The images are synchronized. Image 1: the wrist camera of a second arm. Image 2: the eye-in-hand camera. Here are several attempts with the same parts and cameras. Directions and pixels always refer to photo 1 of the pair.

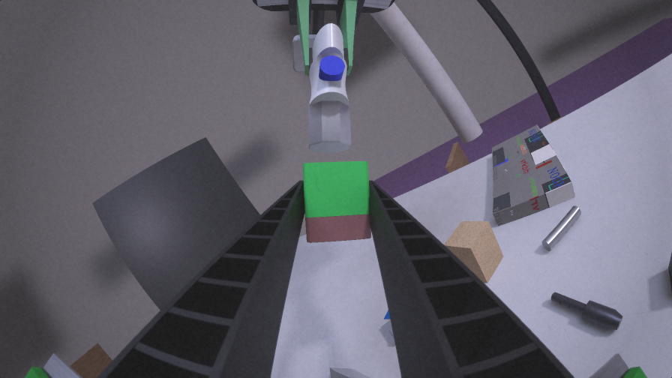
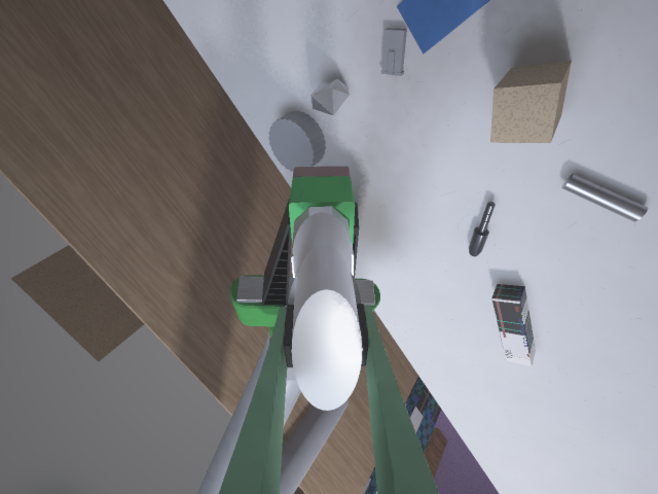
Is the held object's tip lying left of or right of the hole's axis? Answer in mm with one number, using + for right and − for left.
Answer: -1.4
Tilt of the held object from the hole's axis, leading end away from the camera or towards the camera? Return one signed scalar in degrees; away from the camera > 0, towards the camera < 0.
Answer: -4

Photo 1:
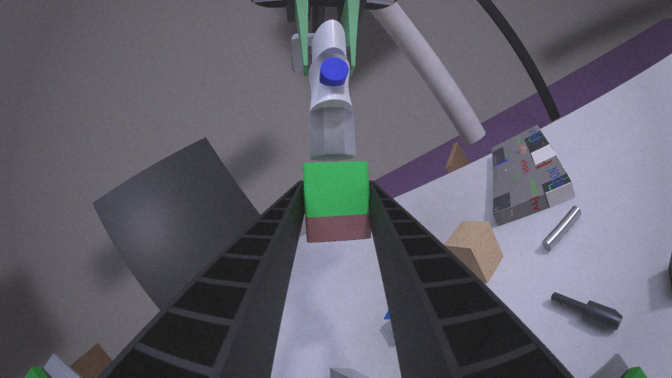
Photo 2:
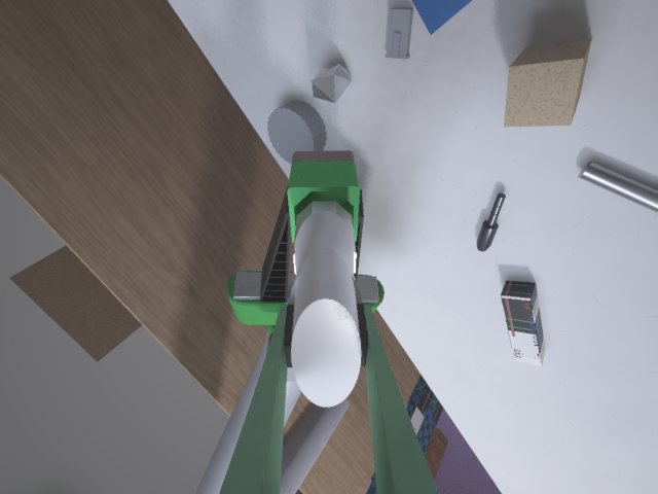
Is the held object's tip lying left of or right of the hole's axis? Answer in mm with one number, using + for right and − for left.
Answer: 0.0
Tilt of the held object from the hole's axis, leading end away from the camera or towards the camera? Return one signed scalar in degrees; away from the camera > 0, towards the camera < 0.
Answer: 0

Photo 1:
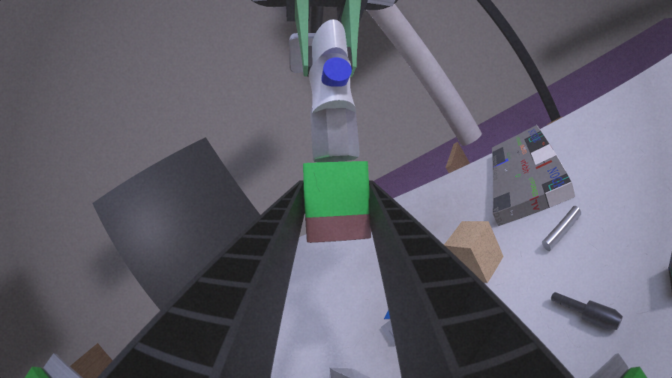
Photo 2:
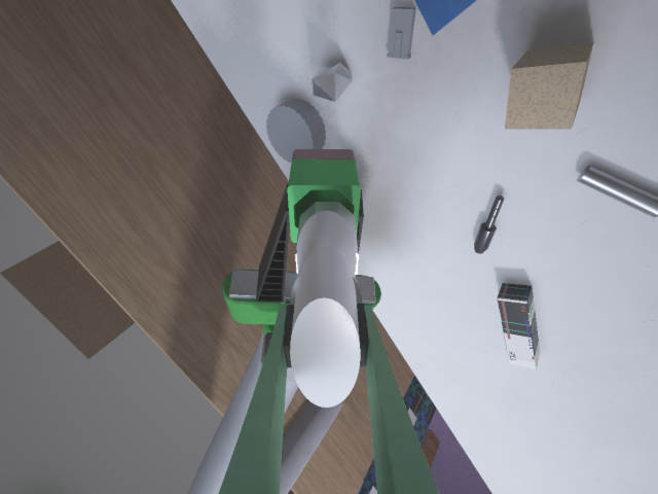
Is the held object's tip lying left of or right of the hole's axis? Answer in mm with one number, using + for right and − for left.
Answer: 1.9
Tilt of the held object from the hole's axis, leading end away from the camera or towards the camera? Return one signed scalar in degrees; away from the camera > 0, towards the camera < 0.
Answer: 0

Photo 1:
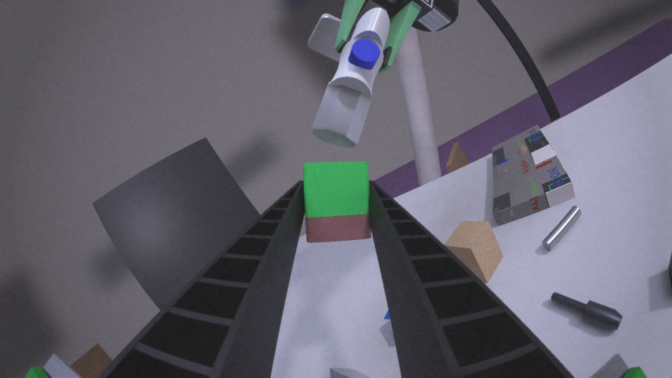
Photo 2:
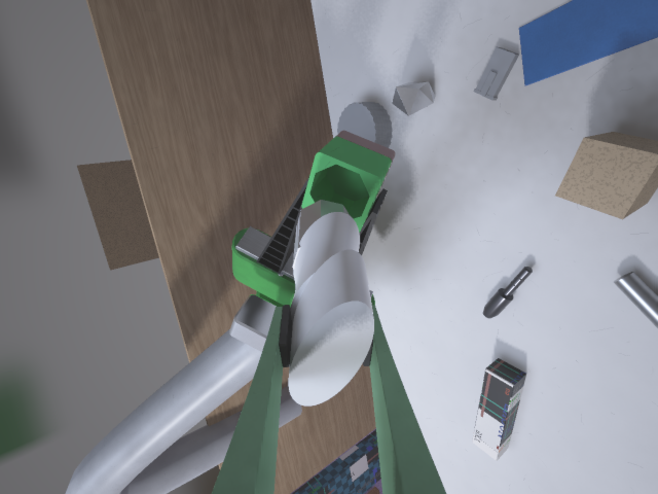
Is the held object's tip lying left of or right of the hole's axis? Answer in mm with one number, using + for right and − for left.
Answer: 1.0
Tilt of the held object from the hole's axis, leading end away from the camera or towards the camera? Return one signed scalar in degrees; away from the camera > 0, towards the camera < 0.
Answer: -3

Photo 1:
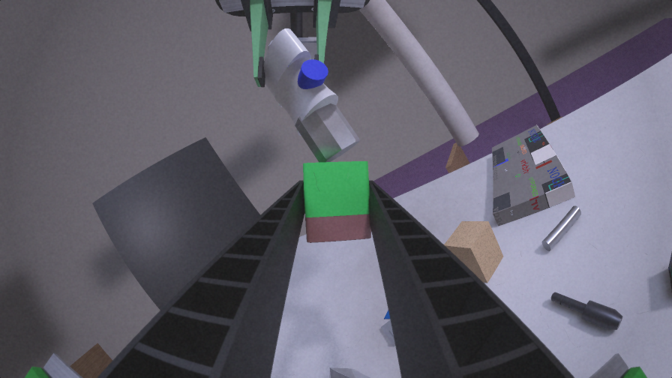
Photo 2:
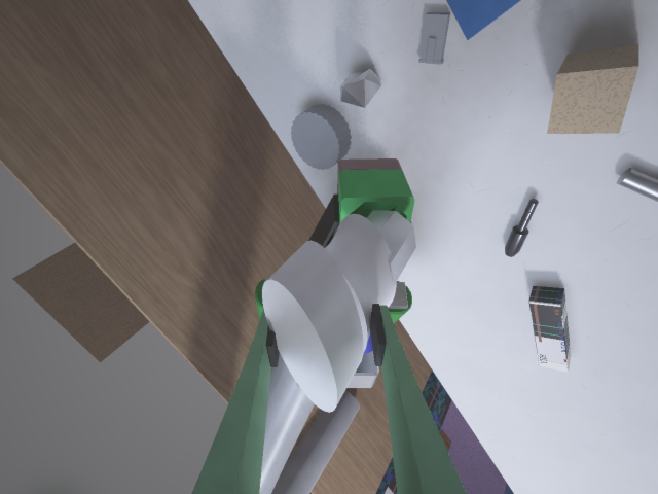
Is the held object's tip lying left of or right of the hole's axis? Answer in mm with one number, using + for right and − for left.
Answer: 5.0
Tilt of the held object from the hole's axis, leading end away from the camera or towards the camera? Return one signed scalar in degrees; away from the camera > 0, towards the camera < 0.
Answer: 3
